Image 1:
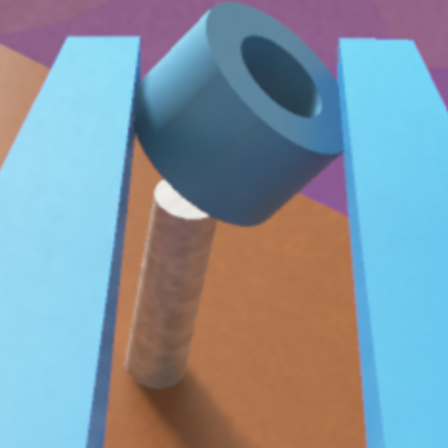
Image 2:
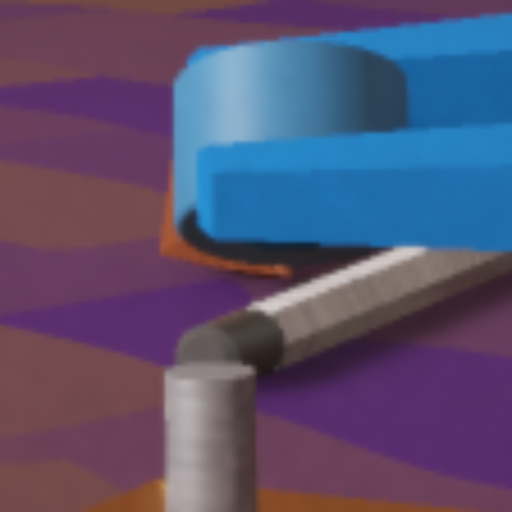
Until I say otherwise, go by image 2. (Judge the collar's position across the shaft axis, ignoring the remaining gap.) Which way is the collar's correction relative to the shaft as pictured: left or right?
Left
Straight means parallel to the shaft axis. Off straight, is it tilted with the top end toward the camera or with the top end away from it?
Top away
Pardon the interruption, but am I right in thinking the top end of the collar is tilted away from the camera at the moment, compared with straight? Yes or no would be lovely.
Yes
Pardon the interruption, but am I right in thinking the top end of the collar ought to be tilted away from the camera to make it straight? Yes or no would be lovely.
No
